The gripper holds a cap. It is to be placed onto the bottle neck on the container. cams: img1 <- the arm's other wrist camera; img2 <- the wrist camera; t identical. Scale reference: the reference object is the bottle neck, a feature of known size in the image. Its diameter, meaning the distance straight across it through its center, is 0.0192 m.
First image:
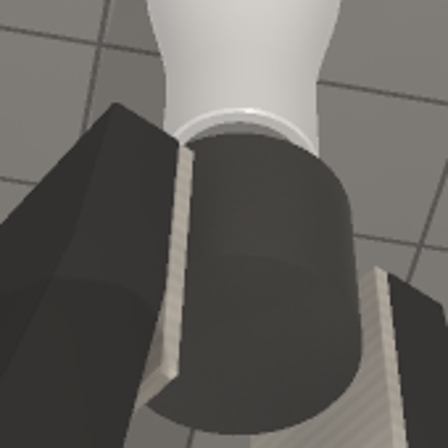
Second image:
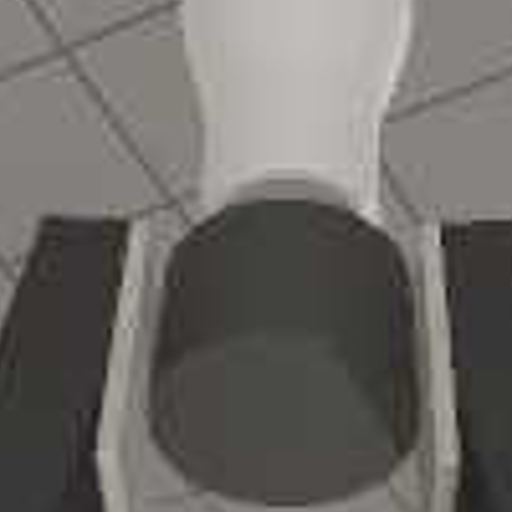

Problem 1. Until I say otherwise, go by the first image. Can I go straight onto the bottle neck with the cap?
Yes. It's lined up and straight, so guide it straight on.
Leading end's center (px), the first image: x=240, y=219
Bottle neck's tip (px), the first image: x=239, y=174
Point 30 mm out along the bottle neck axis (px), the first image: x=234, y=381
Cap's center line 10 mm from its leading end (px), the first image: x=239, y=286
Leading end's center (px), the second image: x=288, y=290
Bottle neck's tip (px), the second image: x=289, y=235
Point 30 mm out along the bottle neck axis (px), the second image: x=282, y=453
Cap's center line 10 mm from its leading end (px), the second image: x=285, y=360
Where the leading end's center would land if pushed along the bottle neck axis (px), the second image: x=289, y=238
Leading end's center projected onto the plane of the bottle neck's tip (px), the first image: x=241, y=172
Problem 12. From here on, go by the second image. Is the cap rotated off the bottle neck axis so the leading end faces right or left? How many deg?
0°
